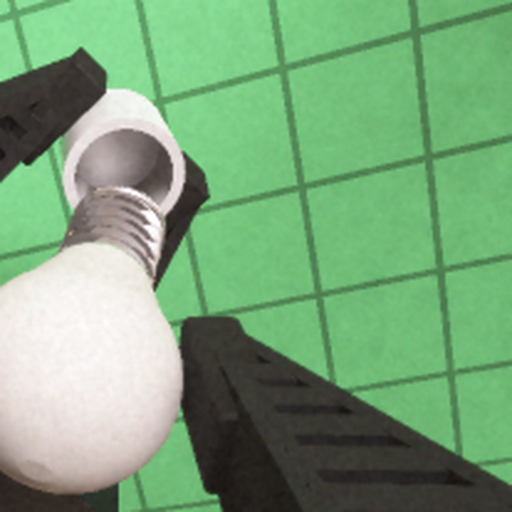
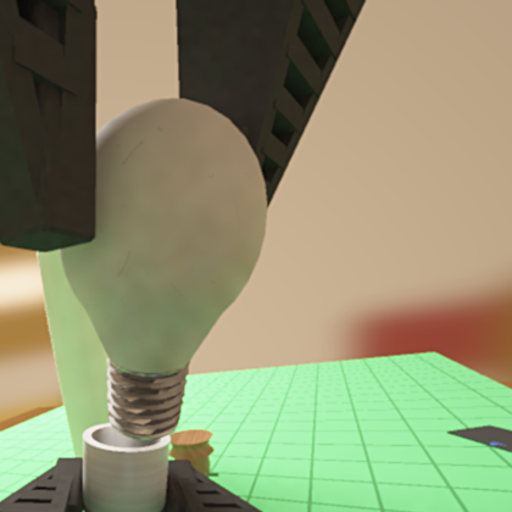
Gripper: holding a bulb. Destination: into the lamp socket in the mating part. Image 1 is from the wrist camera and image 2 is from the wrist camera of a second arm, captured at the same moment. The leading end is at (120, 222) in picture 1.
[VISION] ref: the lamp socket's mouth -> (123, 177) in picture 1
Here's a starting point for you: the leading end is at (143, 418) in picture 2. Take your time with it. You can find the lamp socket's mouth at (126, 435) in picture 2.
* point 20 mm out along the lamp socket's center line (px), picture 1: (137, 220)
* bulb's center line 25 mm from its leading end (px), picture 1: (87, 319)
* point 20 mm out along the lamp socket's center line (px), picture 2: (129, 354)
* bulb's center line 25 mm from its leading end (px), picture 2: (152, 311)
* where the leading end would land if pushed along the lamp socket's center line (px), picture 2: (142, 442)
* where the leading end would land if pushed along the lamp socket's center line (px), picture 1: (117, 209)

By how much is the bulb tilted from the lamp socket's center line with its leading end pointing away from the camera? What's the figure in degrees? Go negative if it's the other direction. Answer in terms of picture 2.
22

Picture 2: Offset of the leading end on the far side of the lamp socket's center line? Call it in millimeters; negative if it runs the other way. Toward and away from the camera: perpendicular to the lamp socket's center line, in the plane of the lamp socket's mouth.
-5
